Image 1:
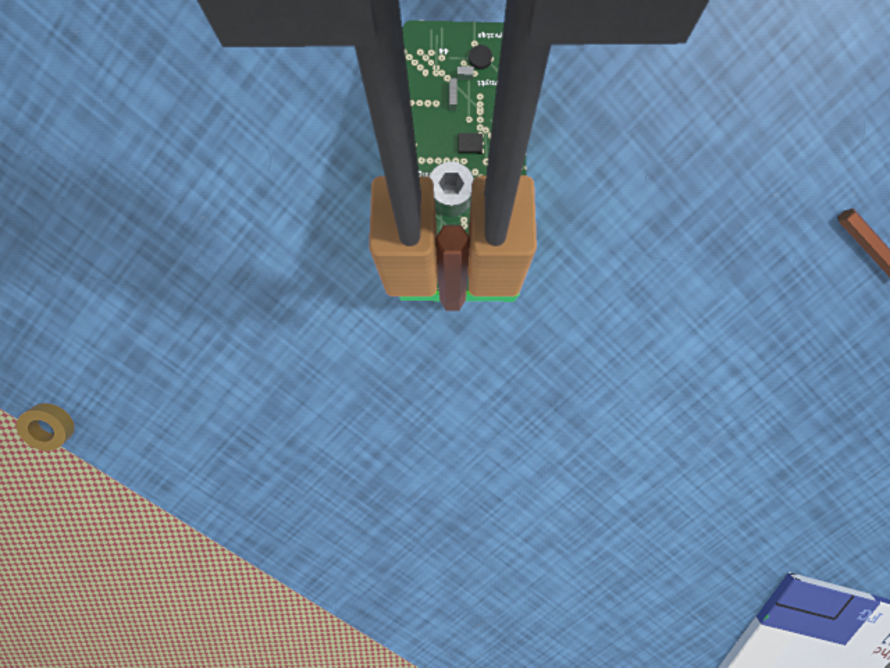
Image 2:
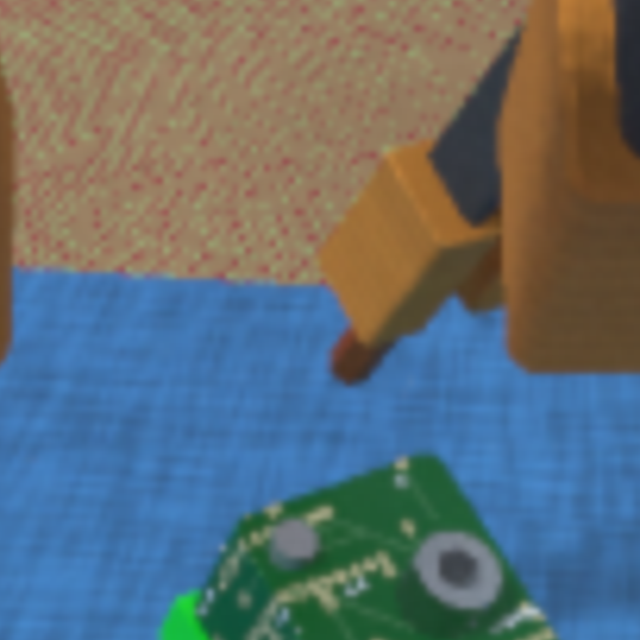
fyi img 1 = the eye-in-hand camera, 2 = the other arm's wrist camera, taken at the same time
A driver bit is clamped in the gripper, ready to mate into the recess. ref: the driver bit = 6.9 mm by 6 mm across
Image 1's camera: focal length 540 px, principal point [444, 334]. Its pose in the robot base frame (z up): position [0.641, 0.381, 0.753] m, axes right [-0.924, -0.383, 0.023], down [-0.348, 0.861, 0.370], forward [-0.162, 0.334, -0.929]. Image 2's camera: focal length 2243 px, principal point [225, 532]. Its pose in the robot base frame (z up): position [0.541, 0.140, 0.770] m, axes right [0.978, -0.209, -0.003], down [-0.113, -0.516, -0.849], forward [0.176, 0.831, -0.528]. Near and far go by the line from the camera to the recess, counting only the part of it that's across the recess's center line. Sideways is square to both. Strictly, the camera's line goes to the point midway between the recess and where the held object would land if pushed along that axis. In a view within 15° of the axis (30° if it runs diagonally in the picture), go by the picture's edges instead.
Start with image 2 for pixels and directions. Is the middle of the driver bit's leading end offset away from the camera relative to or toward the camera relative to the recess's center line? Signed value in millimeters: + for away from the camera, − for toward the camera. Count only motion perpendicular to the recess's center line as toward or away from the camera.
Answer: 17.7
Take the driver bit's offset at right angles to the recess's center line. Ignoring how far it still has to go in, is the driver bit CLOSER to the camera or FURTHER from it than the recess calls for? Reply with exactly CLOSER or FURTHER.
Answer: FURTHER
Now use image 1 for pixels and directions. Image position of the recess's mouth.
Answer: [451, 183]
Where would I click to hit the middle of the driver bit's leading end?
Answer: [452, 300]
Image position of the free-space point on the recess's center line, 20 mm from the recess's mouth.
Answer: [454, 148]
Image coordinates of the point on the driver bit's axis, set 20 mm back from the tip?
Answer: [452, 274]
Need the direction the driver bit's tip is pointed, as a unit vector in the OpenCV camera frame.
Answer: [0.01, 0.24, 0.97]
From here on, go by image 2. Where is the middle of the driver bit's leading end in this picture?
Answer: [346, 368]
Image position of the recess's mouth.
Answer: [459, 569]
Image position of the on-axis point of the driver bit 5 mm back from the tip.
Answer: [360, 350]
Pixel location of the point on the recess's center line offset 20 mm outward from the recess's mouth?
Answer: [512, 493]
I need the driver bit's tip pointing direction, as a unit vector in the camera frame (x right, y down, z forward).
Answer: [-0.35, 0.45, 0.82]
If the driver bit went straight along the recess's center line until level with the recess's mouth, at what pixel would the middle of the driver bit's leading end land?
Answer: [339, 382]
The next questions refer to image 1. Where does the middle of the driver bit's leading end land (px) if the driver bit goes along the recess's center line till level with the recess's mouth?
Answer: [452, 303]
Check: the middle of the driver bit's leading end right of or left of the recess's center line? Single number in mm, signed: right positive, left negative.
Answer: 4.6
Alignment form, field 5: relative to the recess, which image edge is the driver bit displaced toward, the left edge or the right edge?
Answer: Right edge
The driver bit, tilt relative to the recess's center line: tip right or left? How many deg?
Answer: 3.2° right
